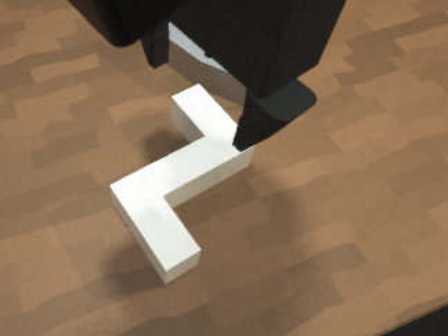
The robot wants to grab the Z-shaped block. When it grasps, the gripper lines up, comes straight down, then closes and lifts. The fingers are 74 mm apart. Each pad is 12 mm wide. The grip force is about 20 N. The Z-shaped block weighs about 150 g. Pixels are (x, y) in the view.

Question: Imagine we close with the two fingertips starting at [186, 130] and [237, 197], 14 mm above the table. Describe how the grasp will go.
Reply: A finger hits the Z-shaped block on the way in.
